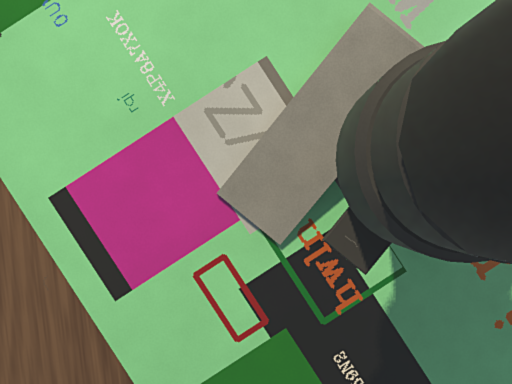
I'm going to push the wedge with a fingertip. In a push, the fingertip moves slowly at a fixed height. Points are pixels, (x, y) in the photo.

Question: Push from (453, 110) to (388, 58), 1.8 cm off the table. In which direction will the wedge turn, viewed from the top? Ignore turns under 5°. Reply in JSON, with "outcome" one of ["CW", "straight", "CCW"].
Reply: {"outcome": "CCW"}
